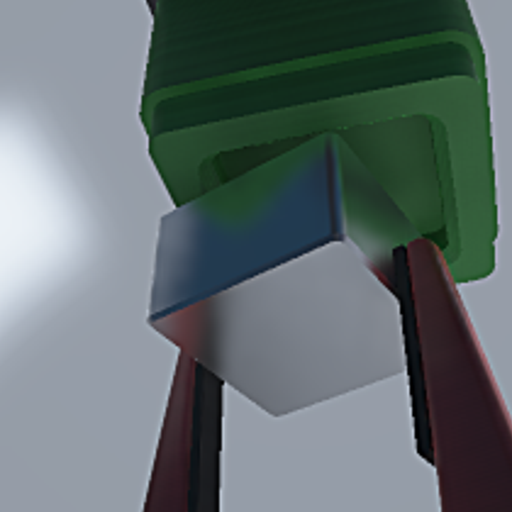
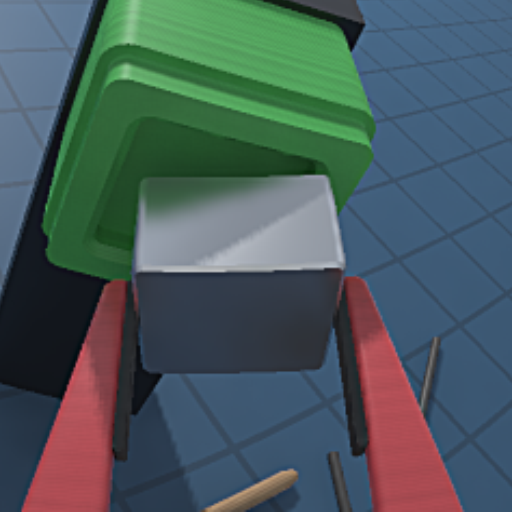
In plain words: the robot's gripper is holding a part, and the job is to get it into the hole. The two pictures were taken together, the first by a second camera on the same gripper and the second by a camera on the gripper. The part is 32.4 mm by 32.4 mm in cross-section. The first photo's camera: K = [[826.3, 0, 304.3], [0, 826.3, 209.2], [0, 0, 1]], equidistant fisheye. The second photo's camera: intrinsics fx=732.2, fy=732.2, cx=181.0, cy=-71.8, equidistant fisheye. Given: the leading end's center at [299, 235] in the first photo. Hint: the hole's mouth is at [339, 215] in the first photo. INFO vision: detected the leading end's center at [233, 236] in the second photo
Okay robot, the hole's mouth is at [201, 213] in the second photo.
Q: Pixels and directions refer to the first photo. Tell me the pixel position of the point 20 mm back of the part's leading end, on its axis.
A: [302, 339]

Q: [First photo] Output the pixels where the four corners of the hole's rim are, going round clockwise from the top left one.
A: [207, 164], [431, 121], [451, 259], [264, 291]

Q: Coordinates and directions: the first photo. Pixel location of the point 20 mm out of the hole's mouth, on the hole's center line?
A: [349, 320]

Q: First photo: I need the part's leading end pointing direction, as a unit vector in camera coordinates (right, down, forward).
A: [-0.02, -0.71, 0.70]

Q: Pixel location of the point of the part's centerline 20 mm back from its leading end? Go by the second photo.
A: [236, 325]

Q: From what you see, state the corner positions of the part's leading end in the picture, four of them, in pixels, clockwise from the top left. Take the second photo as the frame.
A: [143, 177], [326, 174], [310, 283], [152, 286]

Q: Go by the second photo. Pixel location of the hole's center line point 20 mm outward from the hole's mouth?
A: [202, 297]

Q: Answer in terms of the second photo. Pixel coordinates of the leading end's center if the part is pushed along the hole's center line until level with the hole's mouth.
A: [232, 224]

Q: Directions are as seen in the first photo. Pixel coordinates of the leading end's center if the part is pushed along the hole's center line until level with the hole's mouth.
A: [299, 219]

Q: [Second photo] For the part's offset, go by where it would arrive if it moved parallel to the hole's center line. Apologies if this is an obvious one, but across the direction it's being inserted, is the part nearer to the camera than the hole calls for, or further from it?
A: further

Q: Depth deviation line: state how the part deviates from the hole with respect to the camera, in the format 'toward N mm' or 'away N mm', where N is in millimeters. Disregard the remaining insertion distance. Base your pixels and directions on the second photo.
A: away 3 mm

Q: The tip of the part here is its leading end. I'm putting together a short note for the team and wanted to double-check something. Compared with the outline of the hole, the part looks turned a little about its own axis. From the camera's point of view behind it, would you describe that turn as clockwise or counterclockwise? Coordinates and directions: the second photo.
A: Counterclockwise

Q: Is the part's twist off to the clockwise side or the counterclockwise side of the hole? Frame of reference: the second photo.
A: counterclockwise

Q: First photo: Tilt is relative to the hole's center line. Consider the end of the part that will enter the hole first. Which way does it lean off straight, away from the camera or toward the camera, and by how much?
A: Away from the camera, 3°

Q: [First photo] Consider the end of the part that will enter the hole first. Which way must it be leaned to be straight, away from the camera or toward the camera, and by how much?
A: Toward the camera, 3°
